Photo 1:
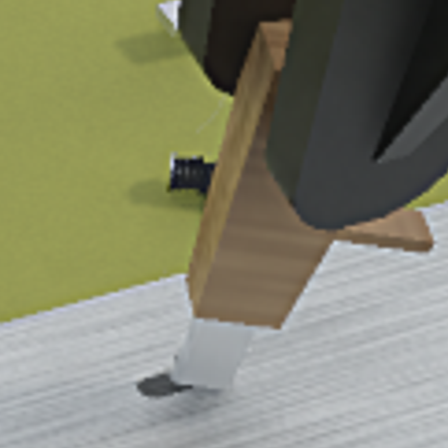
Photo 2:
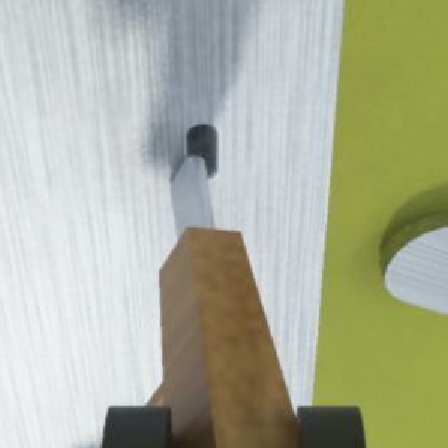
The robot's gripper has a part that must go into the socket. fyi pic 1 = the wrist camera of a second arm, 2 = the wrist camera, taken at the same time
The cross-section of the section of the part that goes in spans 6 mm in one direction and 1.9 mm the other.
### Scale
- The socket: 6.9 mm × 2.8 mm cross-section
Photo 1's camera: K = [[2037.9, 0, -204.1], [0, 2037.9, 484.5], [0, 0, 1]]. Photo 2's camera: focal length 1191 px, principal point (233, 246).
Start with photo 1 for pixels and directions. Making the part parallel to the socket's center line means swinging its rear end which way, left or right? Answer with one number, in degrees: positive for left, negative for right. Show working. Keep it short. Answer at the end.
Tip at (200, 380)
20 mm back along its center line: (275, 202)
If it were straight, that would be at (228, 203)
The difference has a component of 46.6 px right
At about 12.23 px/mm, that's 46.6 / 12.23 = 3.8 mm
Its rear end leans asin(3.8 / 20) = 11° that way, so its tip points left
=> 11

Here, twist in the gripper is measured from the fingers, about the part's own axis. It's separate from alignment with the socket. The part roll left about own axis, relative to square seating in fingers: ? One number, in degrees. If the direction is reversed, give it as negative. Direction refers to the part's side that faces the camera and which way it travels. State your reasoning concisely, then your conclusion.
Across its tip, its midline runs from (168, 376) to (231, 384)
Square in the fingers, that would run from (172, 384) to (227, 376)
So it's rolled about 22° left
=> 22

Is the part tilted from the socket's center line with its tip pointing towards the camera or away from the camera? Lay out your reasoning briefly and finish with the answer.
If it were straight, the part would be seen about 48° from end-on
It's seen about 53° from end-on
Its rear end leans 53 - 48 = 5° away from the camera, so its tip points towards the camera
=> Towards

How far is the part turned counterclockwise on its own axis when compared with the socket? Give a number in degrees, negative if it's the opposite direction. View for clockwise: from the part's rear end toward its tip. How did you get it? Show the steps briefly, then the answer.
Across its tip, its midline runs from (168, 376) to (231, 384)
Matched to the socket, that would run from (171, 384) to (227, 376)
So it's rolled about 20° clockwise
=> -20
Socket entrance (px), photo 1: (173, 379)
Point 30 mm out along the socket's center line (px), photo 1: (214, 104)
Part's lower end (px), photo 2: (186, 173)
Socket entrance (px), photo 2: (201, 153)
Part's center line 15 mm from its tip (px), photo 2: (208, 309)
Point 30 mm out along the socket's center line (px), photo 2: (270, 405)
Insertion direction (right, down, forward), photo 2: [-0.20, -0.72, 0.67]
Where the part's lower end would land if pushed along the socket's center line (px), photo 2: (185, 168)
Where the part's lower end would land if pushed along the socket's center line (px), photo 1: (199, 386)

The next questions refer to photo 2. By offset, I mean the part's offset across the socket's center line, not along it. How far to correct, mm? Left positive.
-1.9 mm

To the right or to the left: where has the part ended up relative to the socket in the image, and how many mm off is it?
To the left, 1.9 mm
